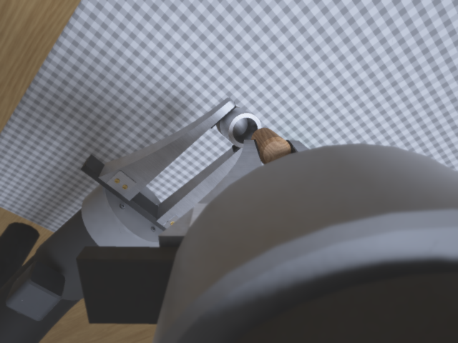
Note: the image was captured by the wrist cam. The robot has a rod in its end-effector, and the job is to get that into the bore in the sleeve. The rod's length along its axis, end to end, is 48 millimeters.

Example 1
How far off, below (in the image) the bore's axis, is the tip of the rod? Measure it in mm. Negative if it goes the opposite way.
2.1
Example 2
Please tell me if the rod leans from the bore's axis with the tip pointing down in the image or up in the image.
down
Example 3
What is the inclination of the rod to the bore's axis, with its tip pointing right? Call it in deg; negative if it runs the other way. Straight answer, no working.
15
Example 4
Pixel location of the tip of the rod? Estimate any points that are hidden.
(263, 140)
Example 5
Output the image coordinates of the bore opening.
(245, 130)
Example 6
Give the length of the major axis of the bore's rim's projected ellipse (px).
27
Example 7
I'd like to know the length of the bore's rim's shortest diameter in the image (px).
24
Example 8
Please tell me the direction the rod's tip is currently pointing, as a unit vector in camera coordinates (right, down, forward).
[-0.03, -0.25, 0.97]
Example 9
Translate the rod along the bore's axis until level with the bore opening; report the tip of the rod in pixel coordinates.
(252, 132)
